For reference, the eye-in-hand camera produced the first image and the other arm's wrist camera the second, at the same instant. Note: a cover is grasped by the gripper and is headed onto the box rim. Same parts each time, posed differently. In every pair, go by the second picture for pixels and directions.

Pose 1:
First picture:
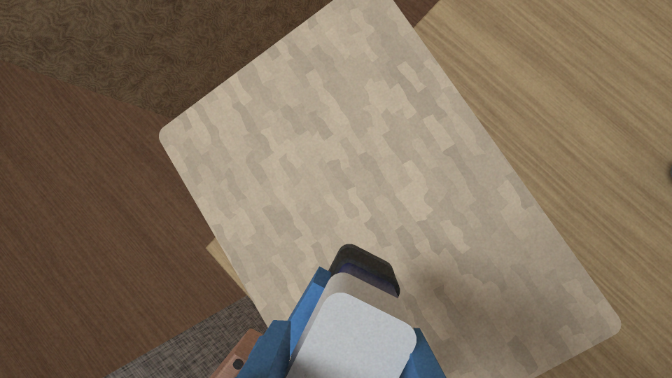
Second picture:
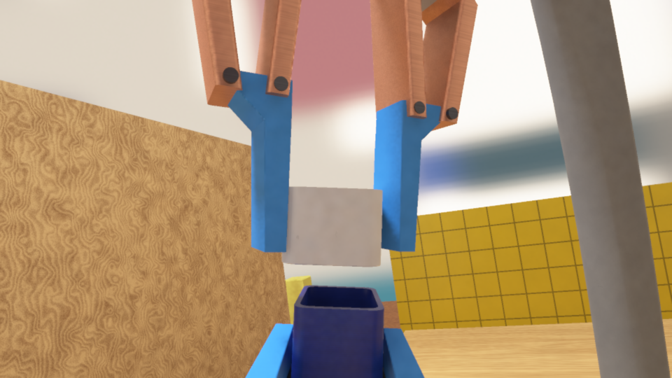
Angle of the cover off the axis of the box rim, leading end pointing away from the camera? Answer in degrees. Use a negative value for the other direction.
0
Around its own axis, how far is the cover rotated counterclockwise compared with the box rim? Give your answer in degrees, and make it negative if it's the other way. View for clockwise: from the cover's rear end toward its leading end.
1
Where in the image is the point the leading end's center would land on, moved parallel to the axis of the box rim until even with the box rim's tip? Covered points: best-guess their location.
[330, 294]
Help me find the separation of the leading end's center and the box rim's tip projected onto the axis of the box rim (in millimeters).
12.8 mm

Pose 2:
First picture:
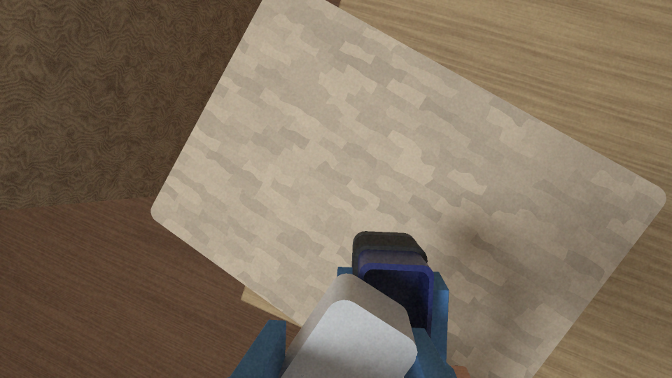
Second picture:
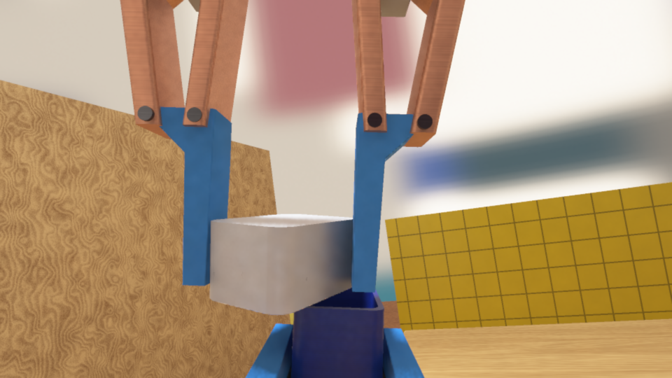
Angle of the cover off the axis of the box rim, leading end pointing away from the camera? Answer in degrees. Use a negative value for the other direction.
4
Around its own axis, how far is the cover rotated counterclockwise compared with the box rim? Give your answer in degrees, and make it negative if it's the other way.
-31
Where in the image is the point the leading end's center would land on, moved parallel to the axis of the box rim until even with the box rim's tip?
[285, 298]
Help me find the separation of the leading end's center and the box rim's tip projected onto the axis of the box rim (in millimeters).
2.4 mm
